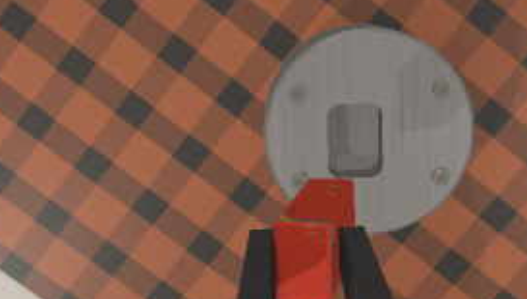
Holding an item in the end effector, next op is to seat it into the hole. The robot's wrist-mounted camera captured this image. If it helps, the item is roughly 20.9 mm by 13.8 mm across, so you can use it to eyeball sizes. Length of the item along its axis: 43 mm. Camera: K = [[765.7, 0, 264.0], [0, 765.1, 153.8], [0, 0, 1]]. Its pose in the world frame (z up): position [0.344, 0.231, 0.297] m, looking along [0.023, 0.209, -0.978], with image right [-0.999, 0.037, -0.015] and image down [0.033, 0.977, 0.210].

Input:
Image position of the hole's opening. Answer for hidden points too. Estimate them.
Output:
(355, 141)

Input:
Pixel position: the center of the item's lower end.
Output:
(331, 212)

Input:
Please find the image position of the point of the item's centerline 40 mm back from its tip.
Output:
(303, 261)

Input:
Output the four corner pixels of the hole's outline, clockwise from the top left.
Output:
(326, 104), (382, 102), (382, 176), (328, 178)

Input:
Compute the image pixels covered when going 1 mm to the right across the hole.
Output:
2.9

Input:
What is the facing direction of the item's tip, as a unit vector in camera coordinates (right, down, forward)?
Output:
[0.25, -0.22, 0.94]

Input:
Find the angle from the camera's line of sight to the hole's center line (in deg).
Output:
13°

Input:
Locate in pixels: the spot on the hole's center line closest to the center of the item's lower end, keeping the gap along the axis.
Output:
(371, 173)

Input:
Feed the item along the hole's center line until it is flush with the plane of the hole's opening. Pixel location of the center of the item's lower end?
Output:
(321, 173)

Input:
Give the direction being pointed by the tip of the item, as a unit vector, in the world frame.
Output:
[-0.23, -0.01, -0.97]

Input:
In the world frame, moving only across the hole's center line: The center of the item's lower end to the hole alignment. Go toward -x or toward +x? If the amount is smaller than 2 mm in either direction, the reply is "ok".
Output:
-x

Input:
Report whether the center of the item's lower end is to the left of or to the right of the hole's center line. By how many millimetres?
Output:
left, 11.3 mm

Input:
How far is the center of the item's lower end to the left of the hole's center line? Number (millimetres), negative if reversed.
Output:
+11.3

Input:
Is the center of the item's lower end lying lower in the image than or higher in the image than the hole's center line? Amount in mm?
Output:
lower, 11.7 mm

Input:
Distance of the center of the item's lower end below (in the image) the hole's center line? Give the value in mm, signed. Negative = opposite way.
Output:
+11.7

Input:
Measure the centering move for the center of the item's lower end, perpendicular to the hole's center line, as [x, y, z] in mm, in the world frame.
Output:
[-11.8, -11.3, 0.0]

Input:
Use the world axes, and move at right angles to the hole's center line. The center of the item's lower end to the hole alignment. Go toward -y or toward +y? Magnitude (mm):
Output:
-y, 11.3 mm

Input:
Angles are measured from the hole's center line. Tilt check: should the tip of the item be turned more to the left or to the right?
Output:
left

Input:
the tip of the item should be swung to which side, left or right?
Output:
left
